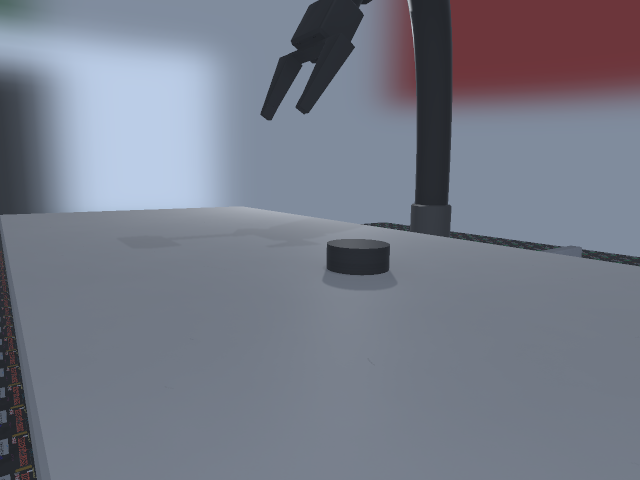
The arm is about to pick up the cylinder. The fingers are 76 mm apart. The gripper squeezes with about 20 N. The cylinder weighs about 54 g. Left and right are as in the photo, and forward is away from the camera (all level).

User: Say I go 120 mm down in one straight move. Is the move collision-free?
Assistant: Yes.
